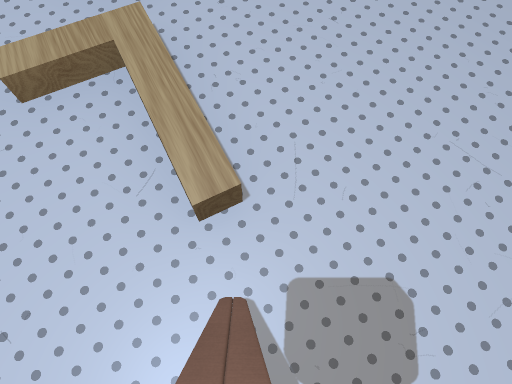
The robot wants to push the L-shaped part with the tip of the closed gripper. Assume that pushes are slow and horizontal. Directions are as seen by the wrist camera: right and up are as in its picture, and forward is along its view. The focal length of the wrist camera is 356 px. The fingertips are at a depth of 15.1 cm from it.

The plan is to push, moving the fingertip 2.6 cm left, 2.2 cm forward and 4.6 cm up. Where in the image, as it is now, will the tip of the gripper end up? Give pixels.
(182, 191)

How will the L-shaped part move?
It slides along with almost no turn.
